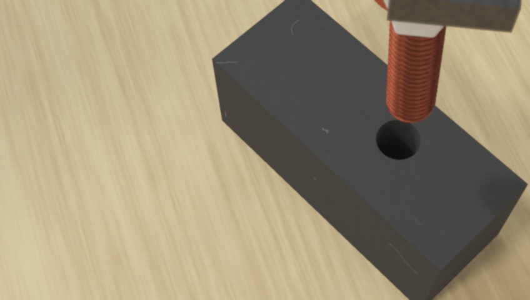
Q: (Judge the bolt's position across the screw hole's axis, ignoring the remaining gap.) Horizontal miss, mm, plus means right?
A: 0.8 mm
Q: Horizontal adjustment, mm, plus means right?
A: -0.8 mm
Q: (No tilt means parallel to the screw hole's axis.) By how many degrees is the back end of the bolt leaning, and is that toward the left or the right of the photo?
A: 4°, toward the left.
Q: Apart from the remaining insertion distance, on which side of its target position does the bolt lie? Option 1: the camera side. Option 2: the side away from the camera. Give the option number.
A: 1
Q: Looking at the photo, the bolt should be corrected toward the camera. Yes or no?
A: No
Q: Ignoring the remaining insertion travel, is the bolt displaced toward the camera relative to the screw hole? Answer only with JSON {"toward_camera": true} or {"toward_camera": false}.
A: {"toward_camera": true}
